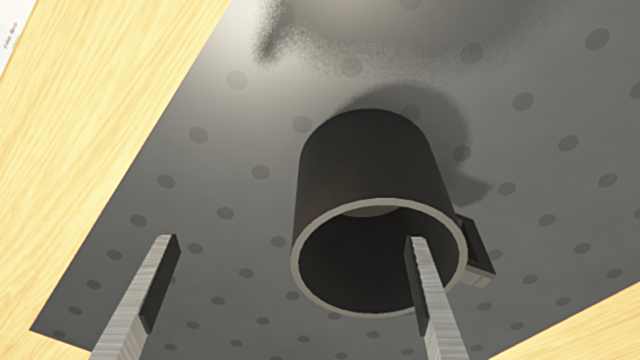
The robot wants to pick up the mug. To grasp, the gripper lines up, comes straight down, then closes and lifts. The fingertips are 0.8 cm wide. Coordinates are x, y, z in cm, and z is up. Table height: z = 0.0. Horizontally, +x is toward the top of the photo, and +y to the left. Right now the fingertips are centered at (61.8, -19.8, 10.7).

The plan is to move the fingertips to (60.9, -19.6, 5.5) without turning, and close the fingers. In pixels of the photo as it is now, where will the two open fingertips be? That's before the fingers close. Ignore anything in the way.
(213, 168) and (379, 169)

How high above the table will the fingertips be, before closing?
5.5 cm

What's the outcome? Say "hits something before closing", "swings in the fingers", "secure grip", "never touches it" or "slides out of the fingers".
hits something before closing

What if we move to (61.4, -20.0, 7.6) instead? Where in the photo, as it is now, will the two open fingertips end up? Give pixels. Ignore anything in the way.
(210, 191) and (398, 192)

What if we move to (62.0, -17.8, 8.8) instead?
(136, 197) and (340, 198)

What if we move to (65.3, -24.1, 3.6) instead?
(316, 54) and (495, 54)
